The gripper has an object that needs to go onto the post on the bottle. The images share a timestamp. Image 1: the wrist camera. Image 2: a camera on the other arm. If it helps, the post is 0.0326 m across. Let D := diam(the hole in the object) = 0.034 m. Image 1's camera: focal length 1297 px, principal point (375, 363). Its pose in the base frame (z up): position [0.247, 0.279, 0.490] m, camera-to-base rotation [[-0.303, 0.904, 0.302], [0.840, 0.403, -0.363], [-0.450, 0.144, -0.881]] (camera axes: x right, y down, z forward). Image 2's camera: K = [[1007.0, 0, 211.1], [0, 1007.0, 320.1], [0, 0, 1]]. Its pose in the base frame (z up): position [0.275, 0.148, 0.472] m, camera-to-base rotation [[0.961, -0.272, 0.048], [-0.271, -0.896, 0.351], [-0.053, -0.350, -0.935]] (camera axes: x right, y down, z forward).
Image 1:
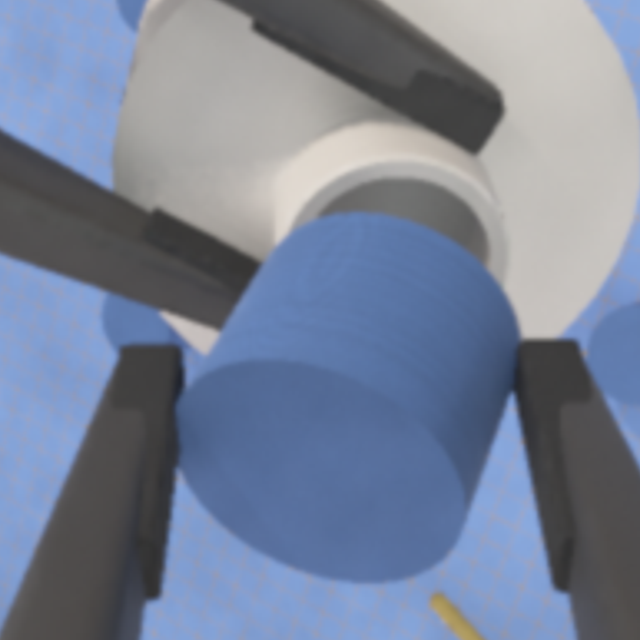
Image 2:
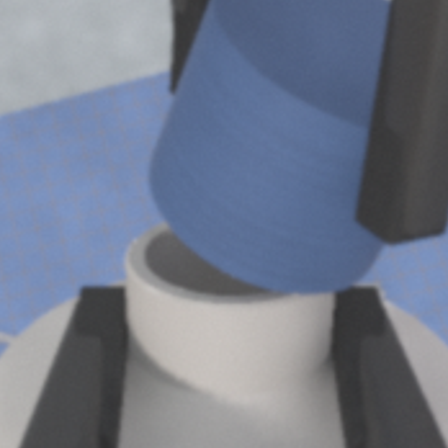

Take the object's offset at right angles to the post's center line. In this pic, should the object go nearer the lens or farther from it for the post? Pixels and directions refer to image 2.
Nearer
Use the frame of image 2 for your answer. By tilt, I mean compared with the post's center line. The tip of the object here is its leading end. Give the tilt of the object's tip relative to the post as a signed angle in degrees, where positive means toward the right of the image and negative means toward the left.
-20°
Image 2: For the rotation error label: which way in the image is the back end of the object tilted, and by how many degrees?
Right, 20°
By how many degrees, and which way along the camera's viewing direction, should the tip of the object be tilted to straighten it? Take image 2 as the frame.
14° toward the camera
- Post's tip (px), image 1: (394, 265)
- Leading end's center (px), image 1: (388, 326)
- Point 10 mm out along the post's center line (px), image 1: (401, 301)
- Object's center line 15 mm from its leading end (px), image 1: (352, 400)
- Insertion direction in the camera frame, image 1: [-0.08, -0.54, 0.84]
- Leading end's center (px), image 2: (265, 204)
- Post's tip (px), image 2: (230, 253)
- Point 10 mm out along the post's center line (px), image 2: (230, 193)
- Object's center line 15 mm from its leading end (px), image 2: (304, 127)
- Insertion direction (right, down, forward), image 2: [0.00, 0.86, 0.52]
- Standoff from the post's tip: 7.6 mm
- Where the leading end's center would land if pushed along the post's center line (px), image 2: (263, 250)
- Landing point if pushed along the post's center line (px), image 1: (383, 298)
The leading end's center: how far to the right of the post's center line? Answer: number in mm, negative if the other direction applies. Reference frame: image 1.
-2.4
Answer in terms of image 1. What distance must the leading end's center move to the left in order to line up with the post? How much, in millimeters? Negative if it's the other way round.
-2.4
